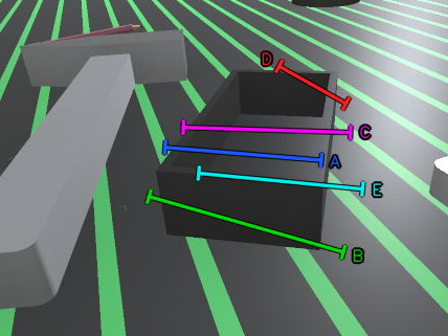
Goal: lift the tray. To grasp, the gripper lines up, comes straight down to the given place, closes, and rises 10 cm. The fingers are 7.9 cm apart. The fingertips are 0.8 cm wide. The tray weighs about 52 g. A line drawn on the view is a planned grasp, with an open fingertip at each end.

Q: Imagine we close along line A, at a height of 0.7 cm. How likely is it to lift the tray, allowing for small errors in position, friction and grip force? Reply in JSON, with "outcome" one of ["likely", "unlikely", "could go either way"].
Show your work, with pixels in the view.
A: Open fingertips: [165, 147] and [321, 160]
Way in: a finger hits the tray at [324, 114].
Answer: {"outcome": "unlikely"}
